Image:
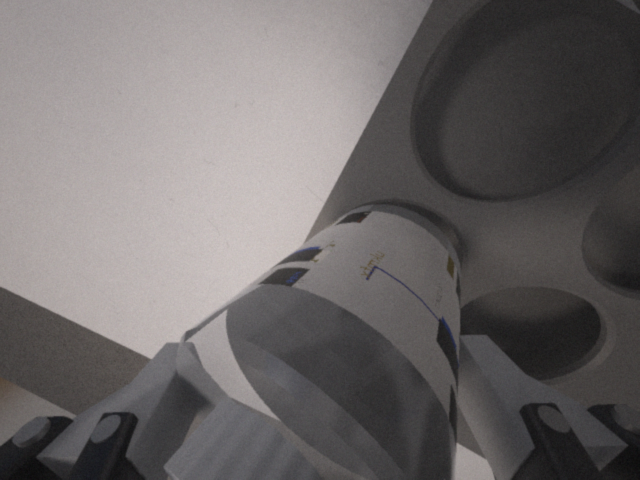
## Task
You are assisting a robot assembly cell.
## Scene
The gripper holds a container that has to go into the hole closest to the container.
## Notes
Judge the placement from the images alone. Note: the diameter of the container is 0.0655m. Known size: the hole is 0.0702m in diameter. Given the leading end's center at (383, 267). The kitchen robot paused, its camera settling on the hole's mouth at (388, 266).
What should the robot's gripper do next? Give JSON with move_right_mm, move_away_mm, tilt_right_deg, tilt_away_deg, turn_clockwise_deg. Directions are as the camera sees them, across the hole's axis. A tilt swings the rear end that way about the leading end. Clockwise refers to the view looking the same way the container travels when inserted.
{"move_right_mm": 2.5, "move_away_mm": 4.6, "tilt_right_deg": 15, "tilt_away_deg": 2, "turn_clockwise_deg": 0}
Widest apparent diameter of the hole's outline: 140 px
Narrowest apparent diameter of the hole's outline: 113 px
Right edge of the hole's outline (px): (463, 268)
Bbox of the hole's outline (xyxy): [324, 203, 463, 316]
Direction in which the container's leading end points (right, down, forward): [0.49, -0.39, 0.78]
